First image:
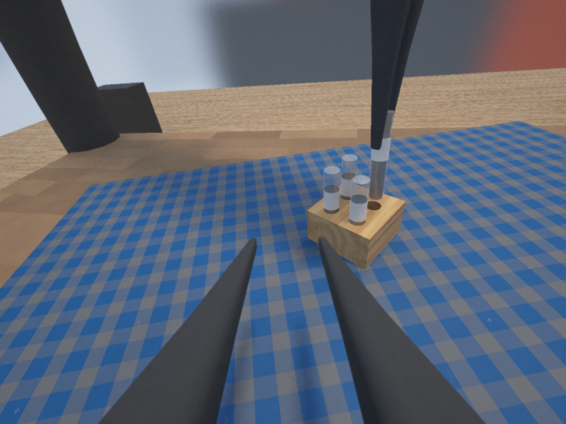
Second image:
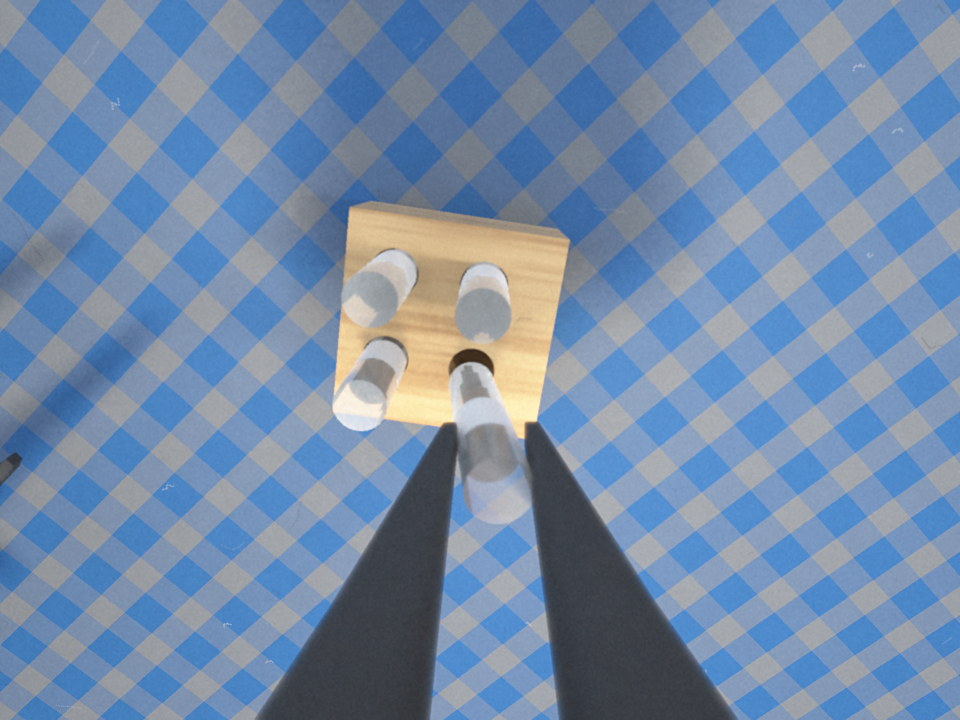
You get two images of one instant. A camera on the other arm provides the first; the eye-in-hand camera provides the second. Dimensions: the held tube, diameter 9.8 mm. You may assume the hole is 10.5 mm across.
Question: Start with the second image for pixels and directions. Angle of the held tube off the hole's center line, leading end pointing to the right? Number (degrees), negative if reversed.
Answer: -5
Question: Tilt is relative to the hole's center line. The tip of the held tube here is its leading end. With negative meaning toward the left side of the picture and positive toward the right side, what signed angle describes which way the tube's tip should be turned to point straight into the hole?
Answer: +5°
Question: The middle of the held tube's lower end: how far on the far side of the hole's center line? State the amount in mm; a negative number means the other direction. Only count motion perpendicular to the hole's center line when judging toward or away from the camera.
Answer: 1
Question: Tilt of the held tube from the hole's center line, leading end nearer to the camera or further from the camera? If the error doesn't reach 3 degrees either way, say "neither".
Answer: Further
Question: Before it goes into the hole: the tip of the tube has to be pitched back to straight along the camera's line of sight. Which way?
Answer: Toward the lens
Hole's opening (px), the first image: (372, 205)
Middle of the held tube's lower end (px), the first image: (375, 198)
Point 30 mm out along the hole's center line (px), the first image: (378, 164)
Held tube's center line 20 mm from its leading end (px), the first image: (378, 169)
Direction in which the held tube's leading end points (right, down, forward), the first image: [0.09, 0.86, 0.51]
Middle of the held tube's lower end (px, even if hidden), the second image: (471, 383)
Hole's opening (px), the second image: (471, 370)
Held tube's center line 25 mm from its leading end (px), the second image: (481, 421)
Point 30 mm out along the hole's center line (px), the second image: (467, 422)
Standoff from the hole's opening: 6 mm
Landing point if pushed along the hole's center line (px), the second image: (471, 374)
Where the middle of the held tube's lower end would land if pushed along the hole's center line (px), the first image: (374, 205)
